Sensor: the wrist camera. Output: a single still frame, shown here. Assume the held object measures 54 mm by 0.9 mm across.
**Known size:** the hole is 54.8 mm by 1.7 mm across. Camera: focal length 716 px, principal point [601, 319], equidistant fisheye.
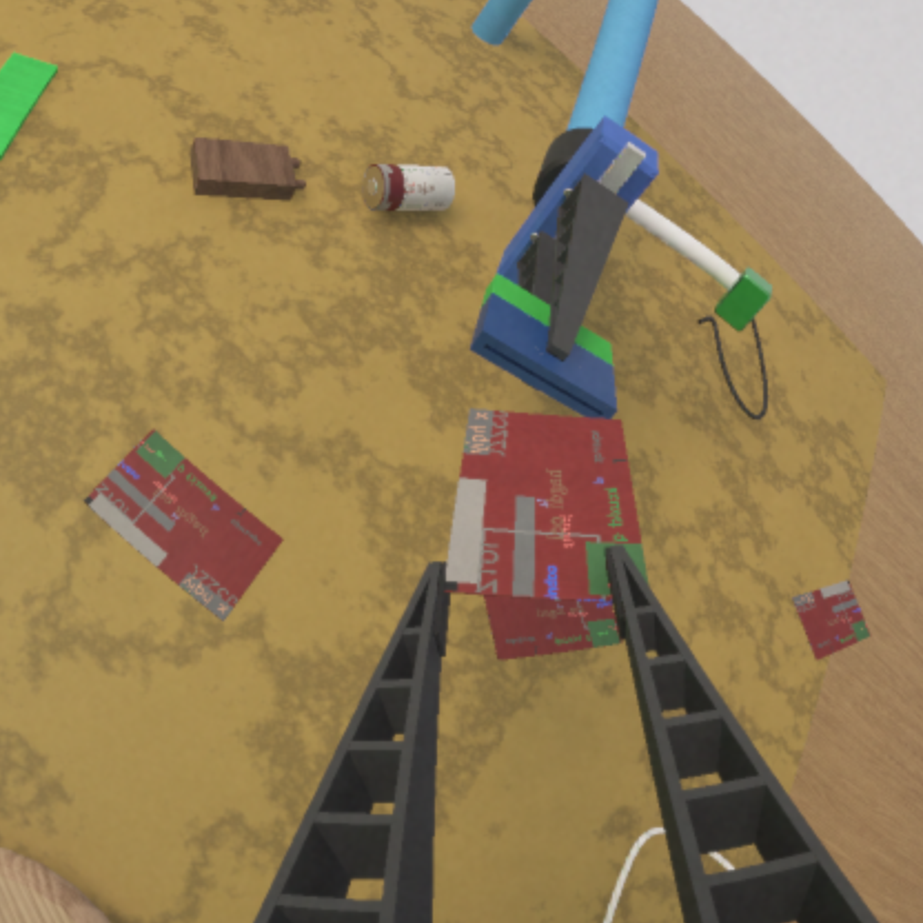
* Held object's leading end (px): [546, 415]
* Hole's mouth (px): [545, 380]
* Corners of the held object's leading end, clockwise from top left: [473, 408], [617, 419], [617, 421], [473, 410]
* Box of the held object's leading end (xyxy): [473, 408, 617, 421]
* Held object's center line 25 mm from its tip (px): [546, 458]
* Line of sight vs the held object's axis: 34°
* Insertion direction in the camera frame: [-0.03, -0.44, 0.90]
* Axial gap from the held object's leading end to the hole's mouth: 27.3 mm
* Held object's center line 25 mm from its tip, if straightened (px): [543, 457]
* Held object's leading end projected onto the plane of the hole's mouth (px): [548, 376]
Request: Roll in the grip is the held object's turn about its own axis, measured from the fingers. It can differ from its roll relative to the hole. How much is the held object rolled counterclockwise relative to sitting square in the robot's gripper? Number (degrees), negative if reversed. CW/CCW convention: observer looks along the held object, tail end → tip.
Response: -10
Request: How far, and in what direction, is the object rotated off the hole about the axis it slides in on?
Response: 28 degrees counterclockwise
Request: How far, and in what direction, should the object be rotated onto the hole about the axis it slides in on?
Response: 28 degrees clockwise
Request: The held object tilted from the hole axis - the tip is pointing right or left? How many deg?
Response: 2° left
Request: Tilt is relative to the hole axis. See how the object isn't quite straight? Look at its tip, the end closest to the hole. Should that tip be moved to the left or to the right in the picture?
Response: Right
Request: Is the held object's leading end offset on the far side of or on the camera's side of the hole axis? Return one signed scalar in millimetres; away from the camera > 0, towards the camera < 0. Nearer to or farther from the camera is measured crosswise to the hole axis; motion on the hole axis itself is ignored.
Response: -2.3
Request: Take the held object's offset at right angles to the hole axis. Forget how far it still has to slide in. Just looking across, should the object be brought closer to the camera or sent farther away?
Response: farther away
